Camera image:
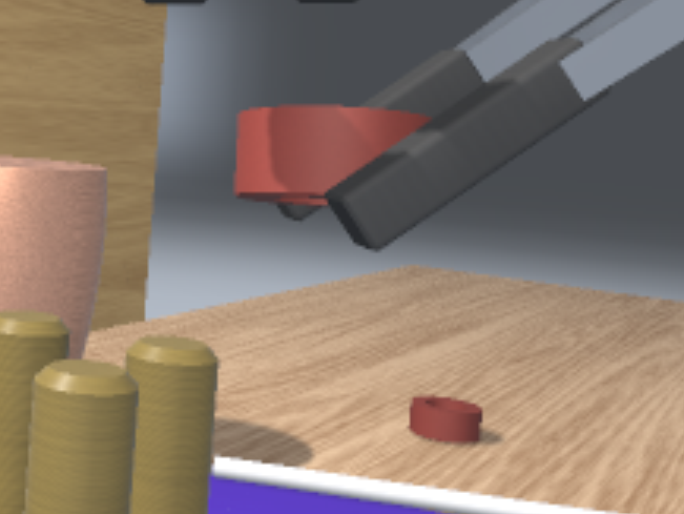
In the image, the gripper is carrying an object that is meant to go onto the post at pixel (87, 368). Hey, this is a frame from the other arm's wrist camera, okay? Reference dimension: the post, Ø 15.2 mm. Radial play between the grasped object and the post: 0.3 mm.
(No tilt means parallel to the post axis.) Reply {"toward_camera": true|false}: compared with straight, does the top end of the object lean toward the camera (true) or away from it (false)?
{"toward_camera": false}
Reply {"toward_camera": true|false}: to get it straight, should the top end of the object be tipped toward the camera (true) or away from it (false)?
{"toward_camera": true}
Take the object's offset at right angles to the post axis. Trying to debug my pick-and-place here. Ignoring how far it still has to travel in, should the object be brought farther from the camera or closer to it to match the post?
Farther
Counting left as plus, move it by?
32.1 mm
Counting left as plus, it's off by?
-32.1 mm
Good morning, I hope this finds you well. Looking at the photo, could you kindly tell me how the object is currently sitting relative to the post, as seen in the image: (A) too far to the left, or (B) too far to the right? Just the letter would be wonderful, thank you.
B
